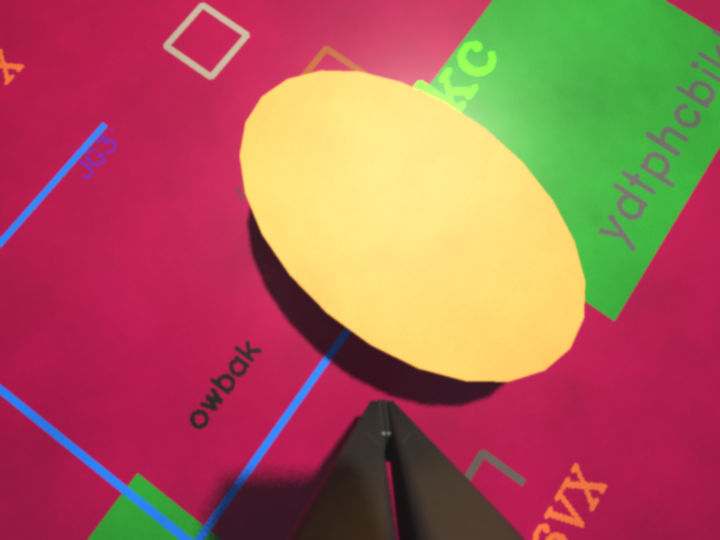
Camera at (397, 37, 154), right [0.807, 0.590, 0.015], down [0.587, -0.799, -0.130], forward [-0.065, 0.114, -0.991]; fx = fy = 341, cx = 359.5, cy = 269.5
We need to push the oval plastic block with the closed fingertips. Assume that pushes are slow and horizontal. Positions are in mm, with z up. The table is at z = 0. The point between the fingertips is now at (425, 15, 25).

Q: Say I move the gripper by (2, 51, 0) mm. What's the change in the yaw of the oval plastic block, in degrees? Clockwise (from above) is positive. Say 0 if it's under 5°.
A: -21

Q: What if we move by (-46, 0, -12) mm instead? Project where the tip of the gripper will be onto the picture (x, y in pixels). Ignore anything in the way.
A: (287, 334)
